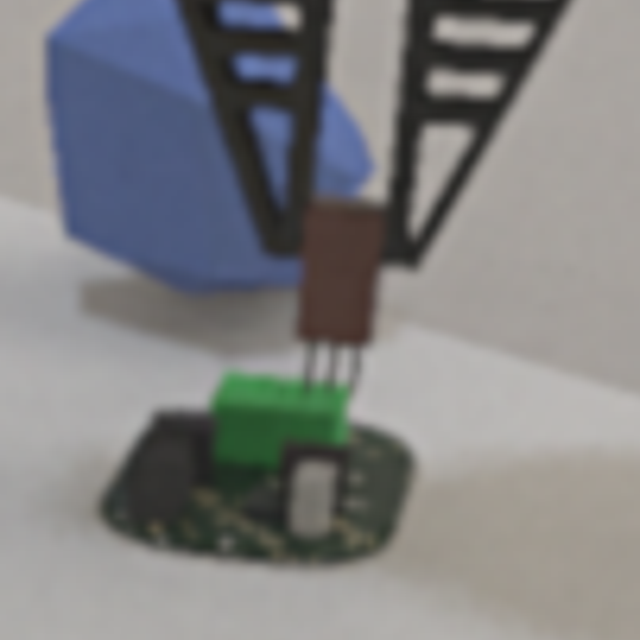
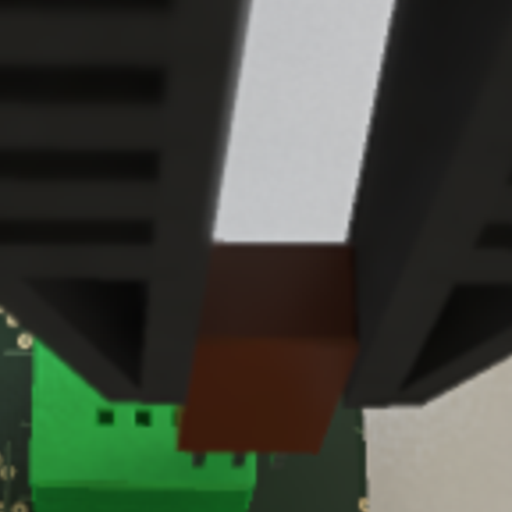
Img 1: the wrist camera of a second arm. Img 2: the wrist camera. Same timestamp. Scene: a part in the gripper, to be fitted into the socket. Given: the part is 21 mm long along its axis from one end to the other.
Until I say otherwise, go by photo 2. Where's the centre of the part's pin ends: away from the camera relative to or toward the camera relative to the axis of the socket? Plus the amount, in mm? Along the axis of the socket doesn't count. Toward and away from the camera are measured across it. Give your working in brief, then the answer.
Photo 2: leading end at (236,444), socket at (143,399)
Photo 1: leading end at (330,389), socket at (281,391)
Let g be the gap along the axis, d the offset away from photo 2's camera, and s the offset to the right in photo 2
s ≈ 6.6 mm
In photo 2 it looks -2.4 mm out along the axis: 0.4 g + 0.91 d - 0.07 s = -2.4
In photo 1 it looks 0.6 mm out along the axis: 0.95 g + 0.29 d - 0.08 s = 0.6
Solving: g = 2.1 mm, d = -3.1 mm
Answer: Toward, 3.1 mm
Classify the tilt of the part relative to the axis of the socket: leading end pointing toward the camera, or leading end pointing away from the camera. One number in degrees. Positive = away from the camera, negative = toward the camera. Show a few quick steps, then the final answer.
Leading end at (236,444)
20 mm back along its center line: (272,302)
If it were straight, that would be at (270,304)
The difference has a component of 2.1 px away from the camera
At about 16.89 px/mm, that's 2.1 / 16.89 = 0.1 mm
Its rear end leans asin(0.1 / 20) = 0° that way
Answer: 0
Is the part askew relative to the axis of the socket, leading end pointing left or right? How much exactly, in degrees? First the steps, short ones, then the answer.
Leading end at (236,444)
20 mm back along its center line: (272,302)
If it were straight, that would be at (270,304)
The difference has a component of 0.8 px right
At about 19.0 px/mm, that's 0.8 / 19.0 = 0.0 mm
Its rear end leans asin(0.0 / 20) = 0° that way
Answer: 0°
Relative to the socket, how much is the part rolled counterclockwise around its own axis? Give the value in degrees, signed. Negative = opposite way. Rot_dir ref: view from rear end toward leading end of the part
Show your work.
Across its leading end, its midline runs from (191,444) to (281,445)
Matched to the socket, that would run from (191,444) to (281,445)
So it's rolled about 0°
Answer: 0
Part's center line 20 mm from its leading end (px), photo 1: (347,214)
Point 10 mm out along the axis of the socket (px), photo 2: (148,334)
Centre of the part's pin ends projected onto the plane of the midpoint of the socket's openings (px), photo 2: (234,456)
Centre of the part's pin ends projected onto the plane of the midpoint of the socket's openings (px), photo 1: (329,406)
